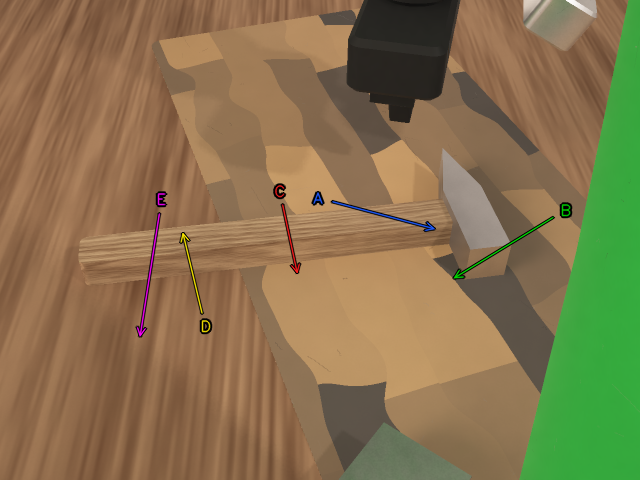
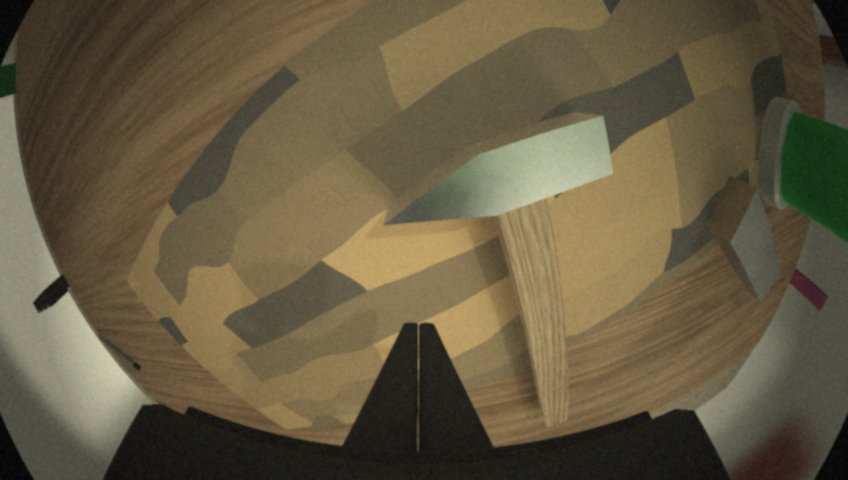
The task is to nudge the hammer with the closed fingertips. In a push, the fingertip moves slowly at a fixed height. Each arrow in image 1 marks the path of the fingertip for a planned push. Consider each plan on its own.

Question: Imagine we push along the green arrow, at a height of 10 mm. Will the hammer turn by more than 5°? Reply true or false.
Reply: true

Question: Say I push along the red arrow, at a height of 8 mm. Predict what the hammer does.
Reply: It slides, and turns counterclockwise by about 25° (seen from above).

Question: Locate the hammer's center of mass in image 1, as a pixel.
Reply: (441, 221)

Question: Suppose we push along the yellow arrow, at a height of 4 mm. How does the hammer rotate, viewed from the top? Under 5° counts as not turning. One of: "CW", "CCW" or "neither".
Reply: CW
